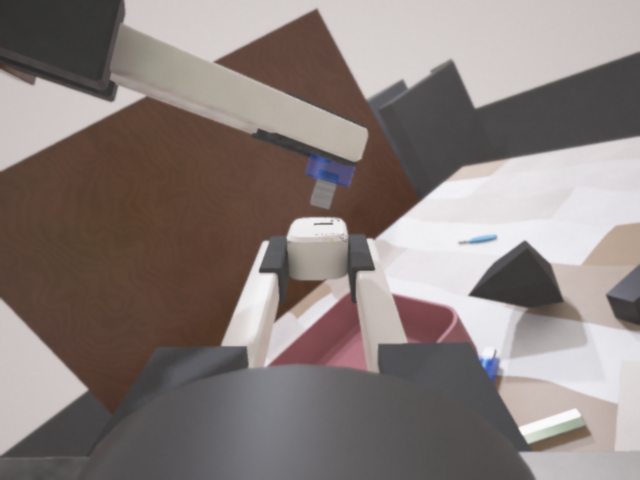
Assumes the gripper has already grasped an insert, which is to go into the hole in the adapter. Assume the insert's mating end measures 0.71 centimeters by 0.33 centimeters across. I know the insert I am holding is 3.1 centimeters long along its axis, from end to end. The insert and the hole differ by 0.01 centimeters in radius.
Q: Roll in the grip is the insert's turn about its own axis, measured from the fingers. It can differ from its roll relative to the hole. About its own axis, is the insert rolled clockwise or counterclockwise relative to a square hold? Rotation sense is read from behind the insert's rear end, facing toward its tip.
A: clockwise

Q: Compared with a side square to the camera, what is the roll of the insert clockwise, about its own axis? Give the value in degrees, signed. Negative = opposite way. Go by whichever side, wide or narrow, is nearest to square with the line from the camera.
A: -10

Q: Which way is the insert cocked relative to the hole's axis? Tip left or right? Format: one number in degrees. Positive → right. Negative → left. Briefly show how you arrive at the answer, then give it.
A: Tip at x=319, y=205
10 mm back along its center line: x=327, y=180
If it were straight, that would be at x=318, y=179
The difference has a component of 8.3 px right
At about 2.71 px/mm, that's 8.3 / 2.71 = 3.1 mm
Its rear end leans asin(3.1 / 10) = 18° that way, so its tip points left
=> -18

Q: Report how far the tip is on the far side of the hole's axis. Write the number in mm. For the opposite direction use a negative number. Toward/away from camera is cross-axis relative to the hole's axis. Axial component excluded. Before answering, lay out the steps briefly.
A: Tip at x=319, y=205, hole at x=323, y=223
Gap along the axis ≈ 9.8 mm
Pushed straight in, it lands at x=320, y=231
Its miss has a component of 7.2 px closer to the camera
Scale that way ≈ 0.6 px/mm
Offset = 7.2 / 0.6 = 12.0 mm
=> -12.0

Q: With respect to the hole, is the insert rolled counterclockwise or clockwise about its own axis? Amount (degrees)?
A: counterclockwise, 8°

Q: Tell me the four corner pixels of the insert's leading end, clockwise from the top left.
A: x=309, y=202, x=327, y=207, x=329, y=209, x=310, y=204

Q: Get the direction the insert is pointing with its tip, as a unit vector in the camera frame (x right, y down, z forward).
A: [-0.28, 0.93, 0.24]

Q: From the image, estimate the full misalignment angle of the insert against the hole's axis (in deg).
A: 18°
